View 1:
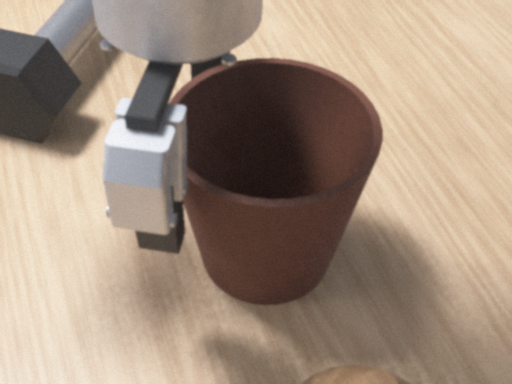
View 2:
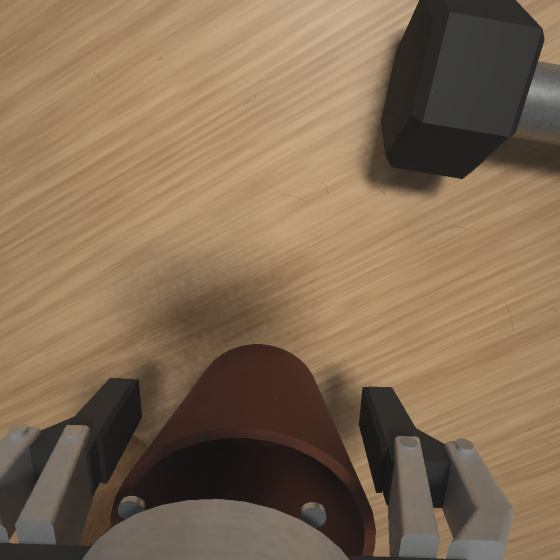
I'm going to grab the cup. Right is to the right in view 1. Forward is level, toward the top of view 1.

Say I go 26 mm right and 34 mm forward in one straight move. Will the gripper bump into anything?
Yes.
